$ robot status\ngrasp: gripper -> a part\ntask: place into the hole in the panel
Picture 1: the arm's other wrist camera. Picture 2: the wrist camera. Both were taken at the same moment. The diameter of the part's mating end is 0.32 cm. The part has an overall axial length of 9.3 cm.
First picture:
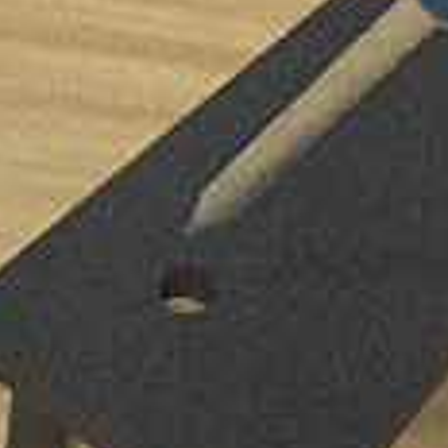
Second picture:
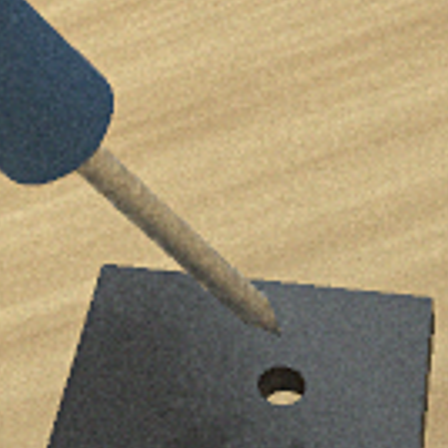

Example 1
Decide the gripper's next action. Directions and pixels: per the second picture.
Swing the part's tail end 23.1° right and 4.7° farther from the camera, pivoting on its tip. Move the part 0.7 mm left. Then slide it straight in.
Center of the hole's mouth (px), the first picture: (187, 289)
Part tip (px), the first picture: (188, 233)
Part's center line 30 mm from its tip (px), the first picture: (412, 18)
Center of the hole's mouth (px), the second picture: (281, 384)
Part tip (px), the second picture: (279, 333)
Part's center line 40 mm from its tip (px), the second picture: (25, 99)
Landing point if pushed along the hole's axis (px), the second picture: (288, 380)
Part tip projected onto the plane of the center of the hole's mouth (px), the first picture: (176, 290)

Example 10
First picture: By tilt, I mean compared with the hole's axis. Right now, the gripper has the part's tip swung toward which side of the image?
Left

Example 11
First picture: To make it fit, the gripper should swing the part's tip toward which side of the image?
Right

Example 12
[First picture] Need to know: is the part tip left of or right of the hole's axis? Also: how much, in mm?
Left, 0.8 mm
